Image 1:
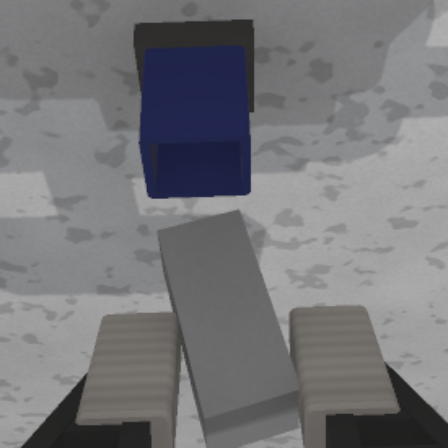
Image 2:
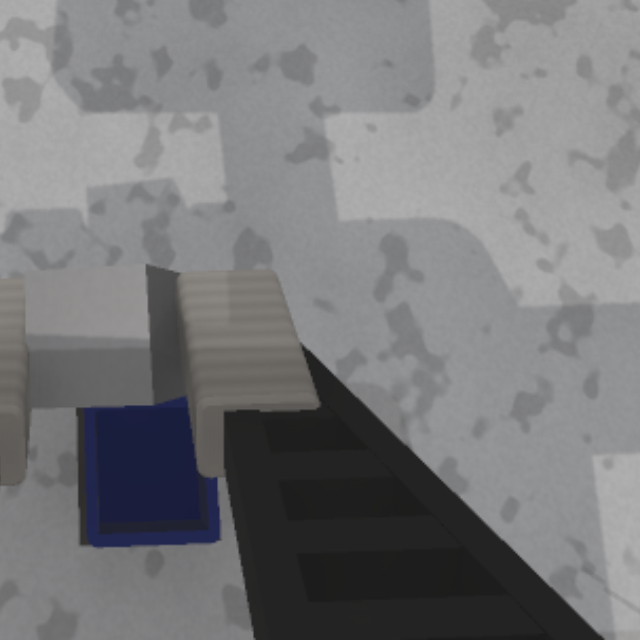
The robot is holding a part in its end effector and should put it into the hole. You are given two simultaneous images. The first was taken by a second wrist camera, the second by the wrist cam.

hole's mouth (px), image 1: (197,168)
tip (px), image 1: (200,242)
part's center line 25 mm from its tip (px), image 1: (249,408)
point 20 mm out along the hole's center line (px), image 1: (197,305)
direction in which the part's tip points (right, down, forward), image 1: [-0.27, -0.65, 0.71]
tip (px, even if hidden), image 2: (146,334)
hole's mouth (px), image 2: (150,469)
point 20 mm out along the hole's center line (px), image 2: (157,479)
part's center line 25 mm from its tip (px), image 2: (91,335)
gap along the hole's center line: 3.8 mm
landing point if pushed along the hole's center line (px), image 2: (145,336)
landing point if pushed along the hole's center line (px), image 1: (200,220)

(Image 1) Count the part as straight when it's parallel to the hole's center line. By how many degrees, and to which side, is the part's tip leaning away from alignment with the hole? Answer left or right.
14 degrees, left

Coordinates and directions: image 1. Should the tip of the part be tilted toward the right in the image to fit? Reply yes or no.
yes

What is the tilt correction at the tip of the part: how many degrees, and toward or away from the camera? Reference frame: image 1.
4° toward the camera

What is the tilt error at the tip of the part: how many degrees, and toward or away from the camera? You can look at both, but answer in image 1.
4° away from the camera

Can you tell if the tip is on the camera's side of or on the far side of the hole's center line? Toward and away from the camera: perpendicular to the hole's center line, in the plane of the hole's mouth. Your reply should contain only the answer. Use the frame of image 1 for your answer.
far side
